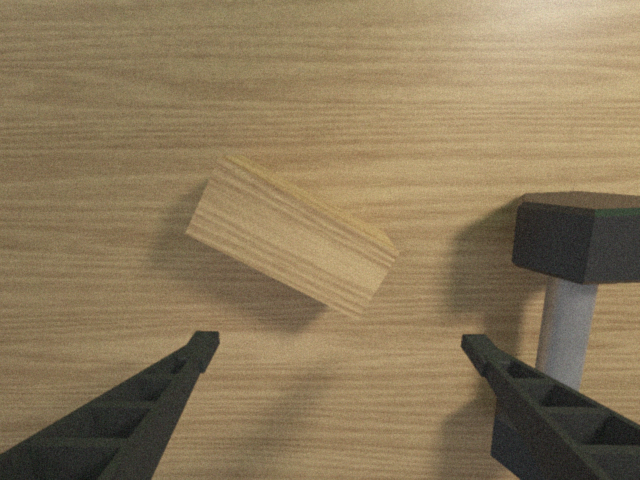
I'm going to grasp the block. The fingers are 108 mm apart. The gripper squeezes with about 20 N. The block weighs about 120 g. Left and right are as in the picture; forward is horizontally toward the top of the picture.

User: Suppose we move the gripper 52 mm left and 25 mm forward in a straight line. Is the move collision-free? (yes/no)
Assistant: yes
